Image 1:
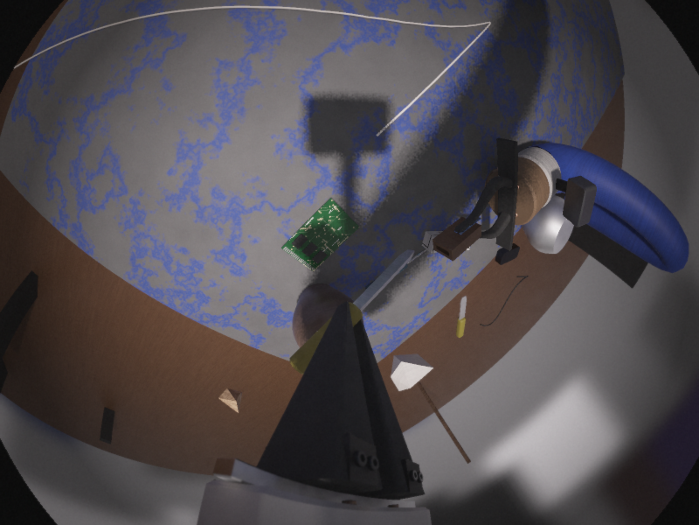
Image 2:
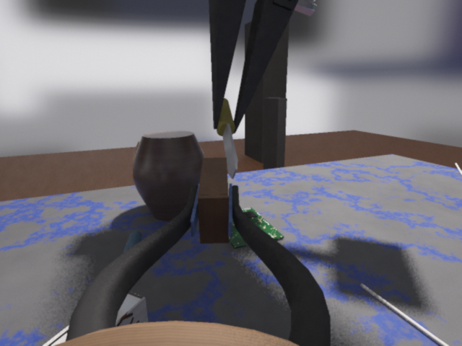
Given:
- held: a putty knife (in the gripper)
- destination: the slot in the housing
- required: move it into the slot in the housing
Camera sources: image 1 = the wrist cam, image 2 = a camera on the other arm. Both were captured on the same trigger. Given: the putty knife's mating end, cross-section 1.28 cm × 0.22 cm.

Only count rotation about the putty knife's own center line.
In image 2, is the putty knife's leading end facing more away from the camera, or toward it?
Toward
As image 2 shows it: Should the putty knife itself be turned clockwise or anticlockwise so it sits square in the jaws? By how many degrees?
0°
